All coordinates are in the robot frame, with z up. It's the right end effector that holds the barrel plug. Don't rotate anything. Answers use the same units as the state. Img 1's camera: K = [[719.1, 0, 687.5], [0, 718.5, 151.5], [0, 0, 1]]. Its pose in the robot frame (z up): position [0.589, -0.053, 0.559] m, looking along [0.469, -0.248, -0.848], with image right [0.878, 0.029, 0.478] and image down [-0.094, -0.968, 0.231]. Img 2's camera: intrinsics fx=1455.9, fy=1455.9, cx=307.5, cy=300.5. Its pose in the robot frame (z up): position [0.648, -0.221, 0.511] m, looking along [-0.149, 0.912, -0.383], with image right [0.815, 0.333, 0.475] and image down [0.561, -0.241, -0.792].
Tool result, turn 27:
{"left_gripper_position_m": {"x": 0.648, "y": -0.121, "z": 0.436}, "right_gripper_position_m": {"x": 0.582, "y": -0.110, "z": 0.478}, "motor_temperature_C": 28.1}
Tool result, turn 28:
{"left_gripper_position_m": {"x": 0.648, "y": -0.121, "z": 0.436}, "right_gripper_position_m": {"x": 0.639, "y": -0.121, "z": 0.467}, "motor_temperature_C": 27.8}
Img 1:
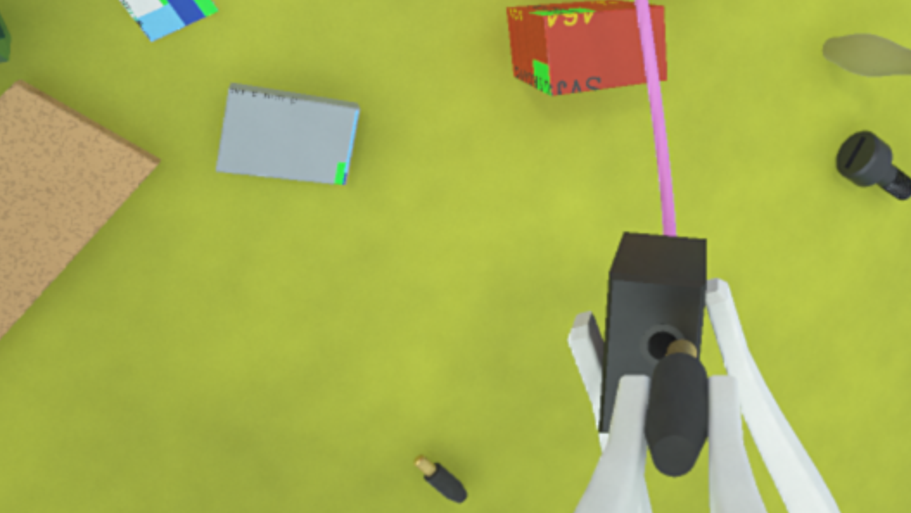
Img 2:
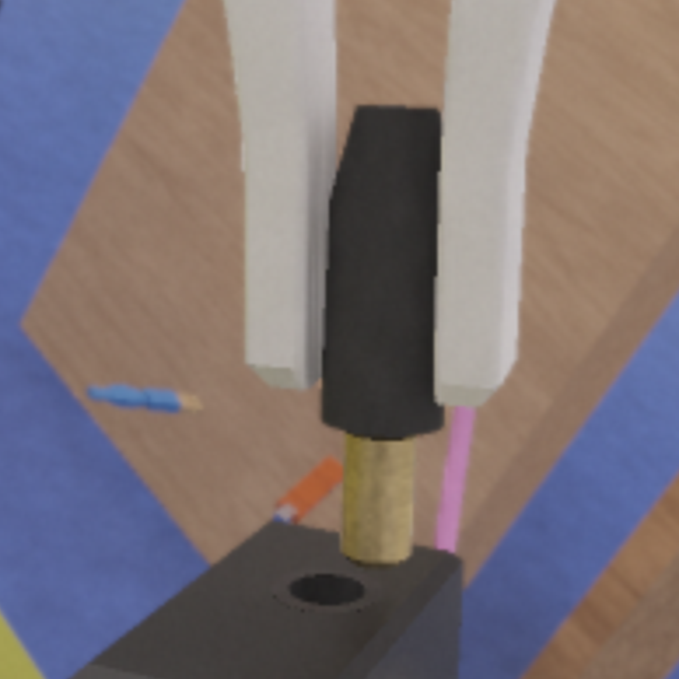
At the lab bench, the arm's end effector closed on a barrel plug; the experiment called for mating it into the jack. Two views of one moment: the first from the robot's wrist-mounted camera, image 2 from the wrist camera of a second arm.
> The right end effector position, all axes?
{"x": 0.639, "y": -0.121, "z": 0.467}
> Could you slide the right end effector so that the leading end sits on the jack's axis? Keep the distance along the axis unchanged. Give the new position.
{"x": 0.636, "y": -0.121, "z": 0.465}
